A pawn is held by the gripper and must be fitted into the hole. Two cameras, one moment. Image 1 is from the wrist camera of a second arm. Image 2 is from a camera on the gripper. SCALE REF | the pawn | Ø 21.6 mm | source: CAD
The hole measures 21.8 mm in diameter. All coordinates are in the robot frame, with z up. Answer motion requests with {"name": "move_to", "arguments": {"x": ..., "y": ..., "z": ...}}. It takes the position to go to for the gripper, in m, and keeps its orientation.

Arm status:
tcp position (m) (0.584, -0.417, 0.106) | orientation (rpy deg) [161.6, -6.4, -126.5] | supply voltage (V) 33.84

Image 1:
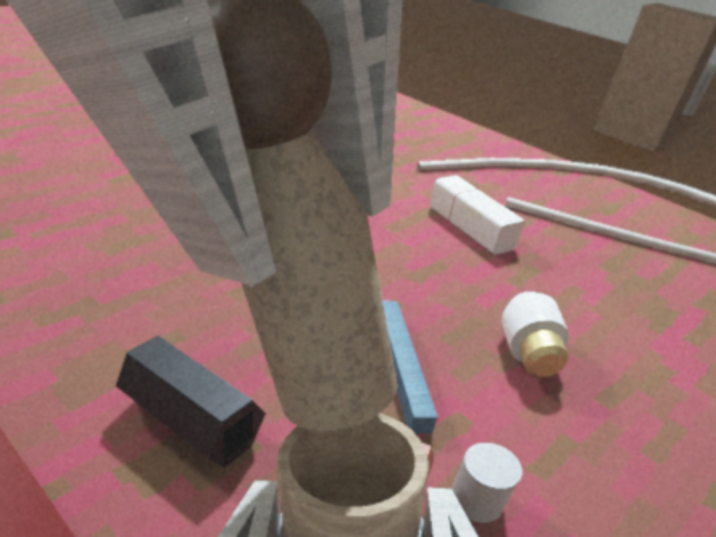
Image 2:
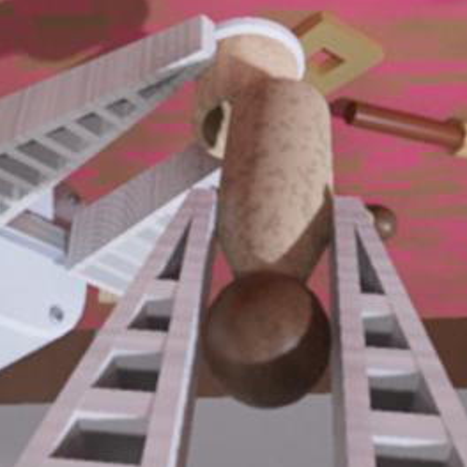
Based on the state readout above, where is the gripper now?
(0.584, -0.417, 0.106)
